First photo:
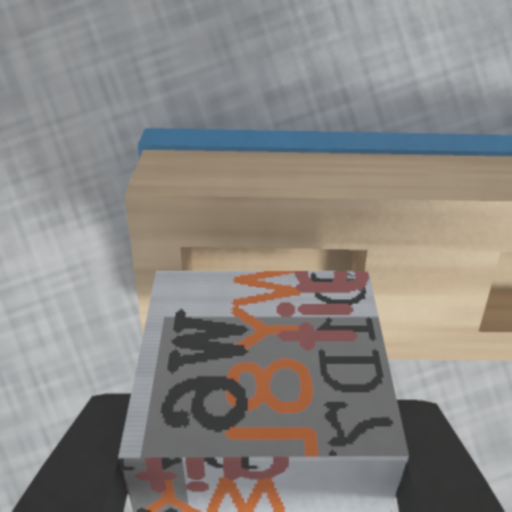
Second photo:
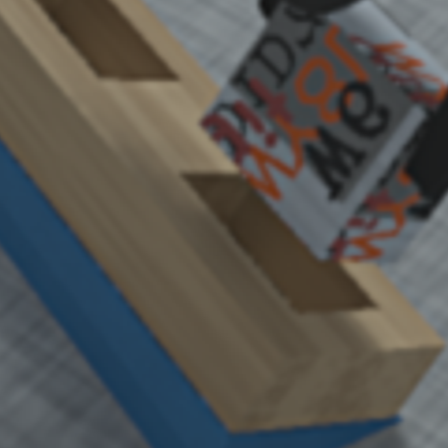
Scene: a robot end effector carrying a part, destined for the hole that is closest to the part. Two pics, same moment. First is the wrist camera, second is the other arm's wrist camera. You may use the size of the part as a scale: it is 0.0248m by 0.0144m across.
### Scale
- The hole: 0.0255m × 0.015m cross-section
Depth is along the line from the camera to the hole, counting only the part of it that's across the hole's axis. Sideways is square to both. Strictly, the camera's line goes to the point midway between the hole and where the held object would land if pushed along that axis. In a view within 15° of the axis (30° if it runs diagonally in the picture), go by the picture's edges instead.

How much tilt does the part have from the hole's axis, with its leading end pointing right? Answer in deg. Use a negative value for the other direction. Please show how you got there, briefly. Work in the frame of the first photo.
Leading end at [262, 310]
20 mm back along its center line: [263, 473]
If it were straight, that would be at [259, 461]
The difference has a component of 3.8 px right
At about 10.53 px/mm, that's 3.8 / 10.53 = 0.4 mm
Its tail end leans asin(0.4 / 20) = 1° that way, so its leading end points left
Answer: -1

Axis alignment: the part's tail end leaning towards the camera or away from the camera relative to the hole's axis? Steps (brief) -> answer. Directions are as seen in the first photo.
Leading end at [262, 310]
20 mm back along its center line: [263, 473]
If it were straight, that would be at [259, 461]
The difference has a component of 13.5 px away from the camera
At about 6.37 px/mm, that's 13.5 / 6.37 = 2.1 mm
Its tail end leans asin(2.1 / 20) = 6° that way, so its leading end points towards the camera
Answer: away

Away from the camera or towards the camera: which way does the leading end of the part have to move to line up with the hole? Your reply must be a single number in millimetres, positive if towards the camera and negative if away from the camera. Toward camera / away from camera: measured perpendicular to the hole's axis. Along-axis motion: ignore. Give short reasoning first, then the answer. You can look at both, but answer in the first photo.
The first photo: leading end at [262, 310], hole at [272, 290]
The second photo: leading end at [294, 194], hole at [278, 240]
Let g be the gap along the axis, d the offset away from the first photo's camera, and s the offset to the right in the first photo
s ≈ -1.4 mm
In the first photo it looks 2.4 mm out along the axis: 0.66 g + 0.75 d + 0.01 s = 2.4
In the second photo it looks 5.7 mm out along the axis: 0.88 g + 0.4 d + 0.25 s = 5.7
Solving: g = 9.0 mm, d = -4.7 mm
Answer: -4.7

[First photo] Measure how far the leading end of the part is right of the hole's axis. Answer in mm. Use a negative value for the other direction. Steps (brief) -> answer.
Leading end at [262, 310], hole at [272, 290]
Gap along the axis ≈ 9.0 mm
Pushed straight in, it lands at [263, 264]
Its miss has a component of 10.0 px left
Scale that way ≈ 7.12 px/mm
Offset = 10.0 / 7.12 = 1.4 mm
Answer: -1.4

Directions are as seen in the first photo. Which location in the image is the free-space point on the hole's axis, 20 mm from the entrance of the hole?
[273, 411]

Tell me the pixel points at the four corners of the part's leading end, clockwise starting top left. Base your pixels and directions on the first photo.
[156, 269], [368, 269], [355, 346], [167, 346]

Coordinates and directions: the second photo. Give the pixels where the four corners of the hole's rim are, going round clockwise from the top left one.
[178, 172], [260, 171], [380, 309], [296, 314]

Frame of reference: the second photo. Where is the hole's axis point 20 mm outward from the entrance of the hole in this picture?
[358, 118]

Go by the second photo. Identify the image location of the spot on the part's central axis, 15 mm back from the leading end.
[362, 99]

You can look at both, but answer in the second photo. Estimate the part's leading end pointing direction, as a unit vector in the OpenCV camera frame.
[-0.46, 0.80, 0.39]

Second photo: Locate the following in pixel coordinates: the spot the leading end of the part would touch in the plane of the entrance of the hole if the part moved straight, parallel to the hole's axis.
[258, 249]
